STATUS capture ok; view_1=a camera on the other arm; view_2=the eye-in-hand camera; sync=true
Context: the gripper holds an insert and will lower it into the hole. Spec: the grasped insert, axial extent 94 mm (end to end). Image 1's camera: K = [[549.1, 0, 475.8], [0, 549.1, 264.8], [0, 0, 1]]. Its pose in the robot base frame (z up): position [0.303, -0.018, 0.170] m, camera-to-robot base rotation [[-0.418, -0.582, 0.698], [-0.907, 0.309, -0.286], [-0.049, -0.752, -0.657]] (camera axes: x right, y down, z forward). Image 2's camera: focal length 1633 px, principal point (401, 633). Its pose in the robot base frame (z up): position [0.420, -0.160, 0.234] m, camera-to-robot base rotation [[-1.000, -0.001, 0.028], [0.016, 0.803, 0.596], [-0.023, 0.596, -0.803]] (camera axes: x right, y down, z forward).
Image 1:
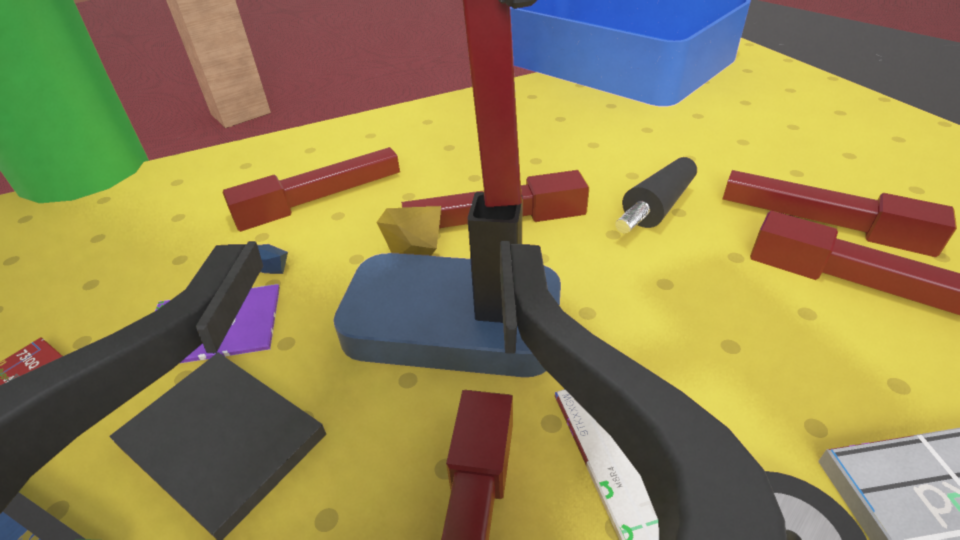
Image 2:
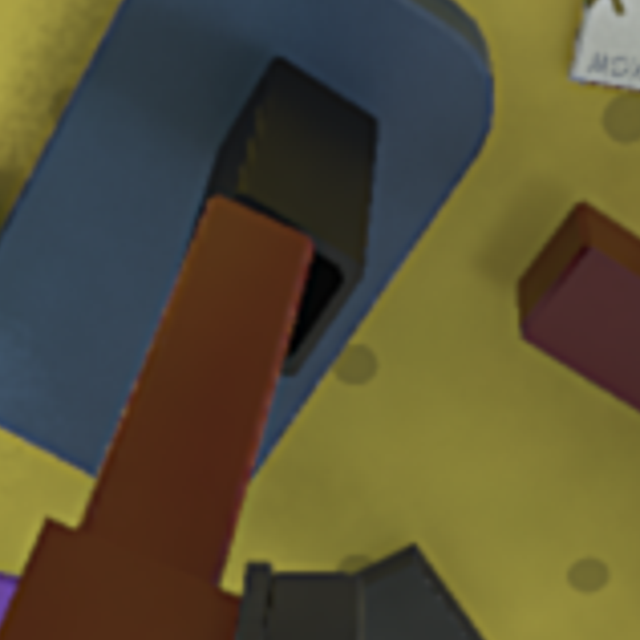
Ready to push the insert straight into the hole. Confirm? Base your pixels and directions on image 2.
No. Swing the insert's back end 2 degrees right and 3 degrees toward the camera, pivoting on its leading end. Turn it 8 degrees clockwise, as seen from its back end. Shift the insert 3 mm right and 3 mm away from the camera. Then slide it straight in.
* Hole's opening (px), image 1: (495, 206)
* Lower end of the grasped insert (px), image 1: (503, 195)
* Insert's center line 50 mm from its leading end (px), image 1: (490, 44)
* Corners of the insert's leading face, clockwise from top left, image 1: (485, 187), (520, 184), (522, 204), (485, 206)
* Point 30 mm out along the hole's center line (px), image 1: (493, 124)
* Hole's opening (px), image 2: (266, 288)
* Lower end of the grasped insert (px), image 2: (244, 263)
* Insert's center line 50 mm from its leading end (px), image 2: (156, 521)
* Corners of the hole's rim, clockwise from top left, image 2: (243, 206), (351, 272), (288, 365), (182, 304)
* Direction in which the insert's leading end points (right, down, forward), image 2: [0.08, -0.62, 0.78]
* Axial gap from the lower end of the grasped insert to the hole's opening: 2 mm
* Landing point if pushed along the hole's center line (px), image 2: (246, 255)
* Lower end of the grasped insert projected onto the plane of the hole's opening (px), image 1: (503, 200)
